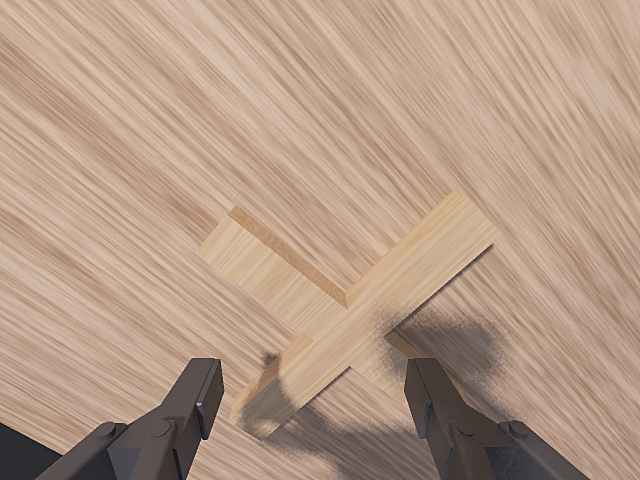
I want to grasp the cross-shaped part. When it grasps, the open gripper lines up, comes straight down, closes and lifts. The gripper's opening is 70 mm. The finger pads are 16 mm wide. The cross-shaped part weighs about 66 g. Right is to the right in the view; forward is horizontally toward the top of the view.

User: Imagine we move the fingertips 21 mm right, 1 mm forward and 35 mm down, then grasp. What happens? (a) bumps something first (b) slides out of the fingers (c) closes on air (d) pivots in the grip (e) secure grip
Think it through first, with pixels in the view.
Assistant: Open fingertips: [286, 318] and [428, 318]
Their height above the table: 10 mm
Way in: a finger hits the cross-shaped part at [283, 312].
Answer: a
